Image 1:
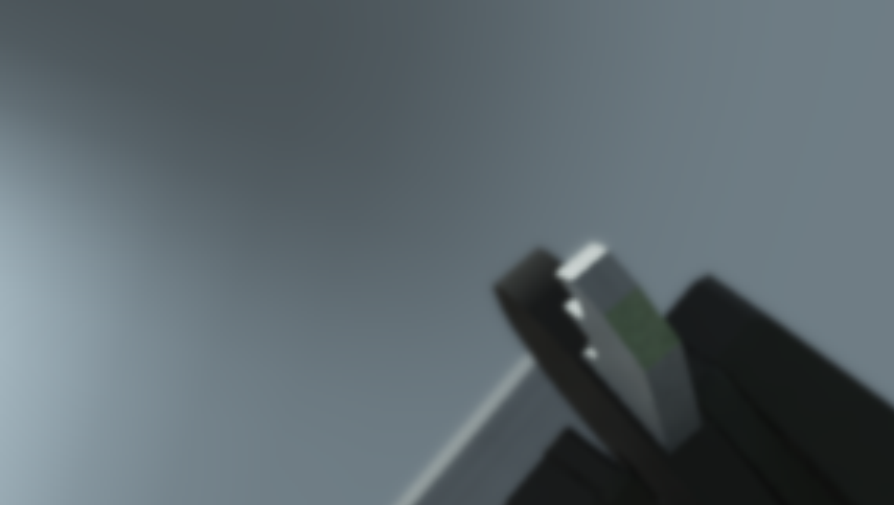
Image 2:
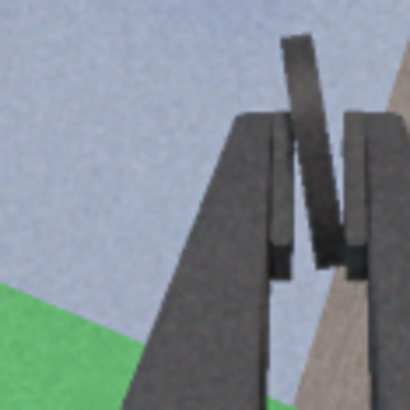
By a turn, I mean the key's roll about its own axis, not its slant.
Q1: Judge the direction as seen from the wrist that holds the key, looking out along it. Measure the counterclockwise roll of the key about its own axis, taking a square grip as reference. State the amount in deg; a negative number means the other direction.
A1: 9
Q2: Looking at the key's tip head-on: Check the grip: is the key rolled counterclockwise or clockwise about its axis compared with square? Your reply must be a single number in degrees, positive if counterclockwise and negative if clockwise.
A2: -9
